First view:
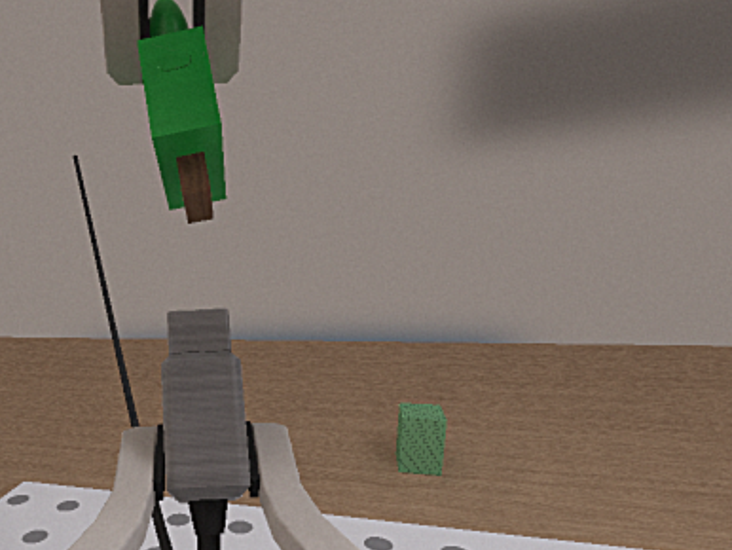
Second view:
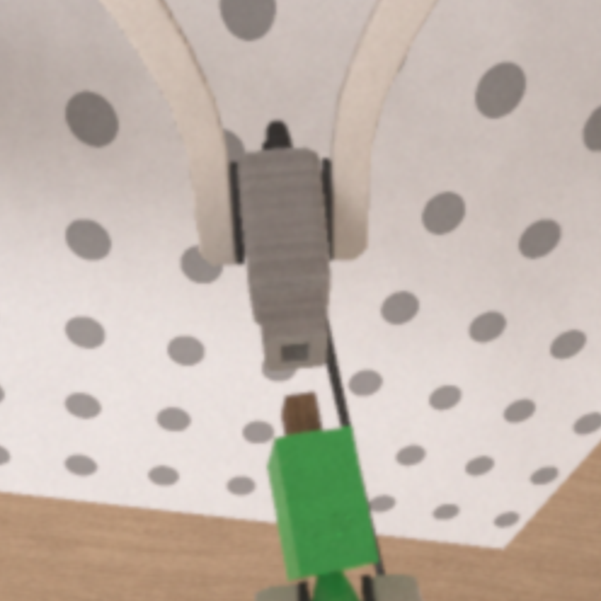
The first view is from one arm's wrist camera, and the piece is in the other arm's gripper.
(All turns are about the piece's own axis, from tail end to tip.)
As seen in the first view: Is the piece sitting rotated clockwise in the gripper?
no
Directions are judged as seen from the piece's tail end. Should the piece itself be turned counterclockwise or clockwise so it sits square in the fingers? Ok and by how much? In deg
counterclockwise, 9°
